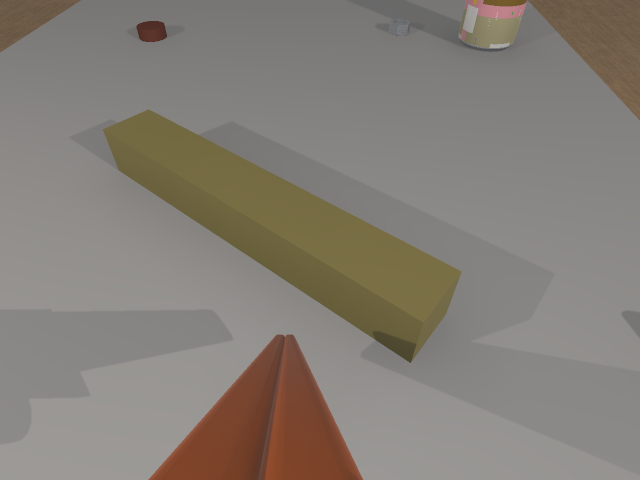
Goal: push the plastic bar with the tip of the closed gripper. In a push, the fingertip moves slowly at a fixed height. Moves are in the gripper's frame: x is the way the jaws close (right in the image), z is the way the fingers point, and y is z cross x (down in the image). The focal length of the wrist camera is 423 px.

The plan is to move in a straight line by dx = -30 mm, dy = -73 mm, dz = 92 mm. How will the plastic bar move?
It slides along with almost no turn.
